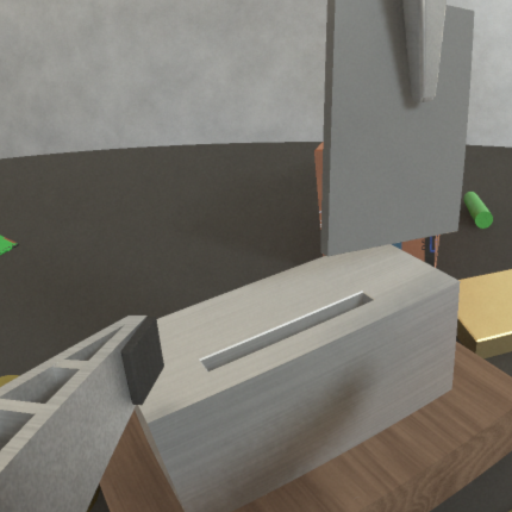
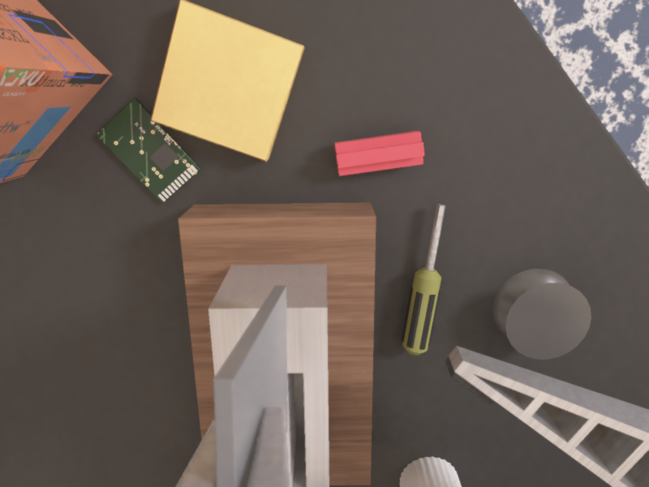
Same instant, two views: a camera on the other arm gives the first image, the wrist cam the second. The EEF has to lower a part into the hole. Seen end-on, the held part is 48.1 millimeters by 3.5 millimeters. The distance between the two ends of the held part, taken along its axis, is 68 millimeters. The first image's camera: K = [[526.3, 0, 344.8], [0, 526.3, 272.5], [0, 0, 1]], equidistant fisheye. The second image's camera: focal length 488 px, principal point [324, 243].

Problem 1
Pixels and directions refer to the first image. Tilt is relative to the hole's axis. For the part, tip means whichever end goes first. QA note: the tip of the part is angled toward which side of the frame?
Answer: Left
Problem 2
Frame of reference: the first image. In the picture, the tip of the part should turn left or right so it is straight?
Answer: right
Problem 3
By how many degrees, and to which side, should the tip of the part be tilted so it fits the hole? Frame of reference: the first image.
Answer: 5° to the right
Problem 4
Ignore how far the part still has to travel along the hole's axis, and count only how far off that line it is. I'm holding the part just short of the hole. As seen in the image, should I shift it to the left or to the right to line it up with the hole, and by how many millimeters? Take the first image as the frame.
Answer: To the left, 30 mm
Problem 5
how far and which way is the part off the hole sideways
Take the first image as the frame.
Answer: 30 mm right
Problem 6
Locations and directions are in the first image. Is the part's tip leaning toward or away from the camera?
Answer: It's leaning toward the camera.
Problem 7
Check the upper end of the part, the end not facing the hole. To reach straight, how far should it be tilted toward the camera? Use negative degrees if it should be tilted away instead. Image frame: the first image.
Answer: 7°
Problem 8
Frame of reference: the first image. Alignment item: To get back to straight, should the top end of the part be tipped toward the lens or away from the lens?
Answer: The top end should be tipped 7° toward the lens.
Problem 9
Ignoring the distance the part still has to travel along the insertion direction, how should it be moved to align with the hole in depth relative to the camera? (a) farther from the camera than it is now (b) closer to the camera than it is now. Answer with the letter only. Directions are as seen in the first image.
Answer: b
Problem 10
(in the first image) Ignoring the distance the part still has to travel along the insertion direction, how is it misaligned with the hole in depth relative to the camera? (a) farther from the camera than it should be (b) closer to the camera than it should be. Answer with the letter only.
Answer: a
